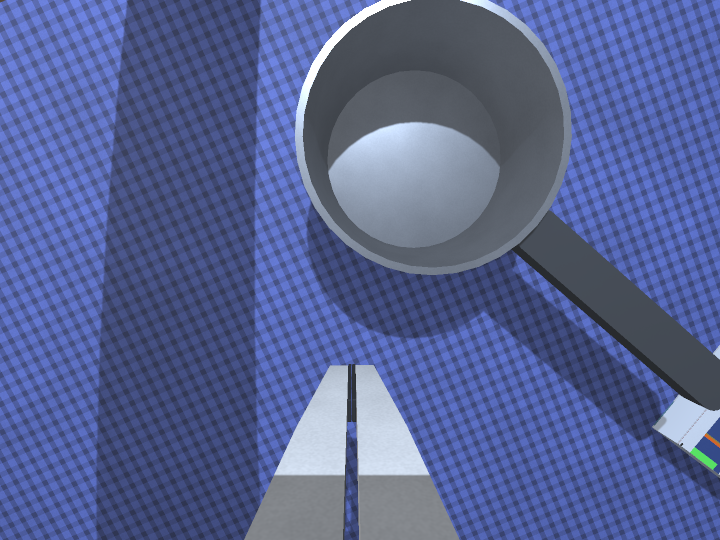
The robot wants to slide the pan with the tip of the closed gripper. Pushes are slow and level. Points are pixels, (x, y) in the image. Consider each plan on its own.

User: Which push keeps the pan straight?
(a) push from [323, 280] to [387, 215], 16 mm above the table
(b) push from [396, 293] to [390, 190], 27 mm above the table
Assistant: (a)
